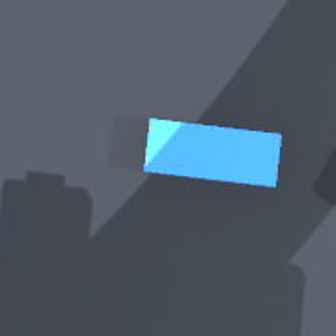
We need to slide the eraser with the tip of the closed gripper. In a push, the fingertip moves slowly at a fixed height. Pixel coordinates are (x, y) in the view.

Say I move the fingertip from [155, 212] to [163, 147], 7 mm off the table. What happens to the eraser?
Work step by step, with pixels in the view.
In the view, it goes mostly up.
The center of mass is at [212, 153].
The push's line passes left of the center of mass.
Pushing up, left of the center of mass, turns it clockwise.
Answer: It slides, and turns clockwise by about 25° (seen from above).
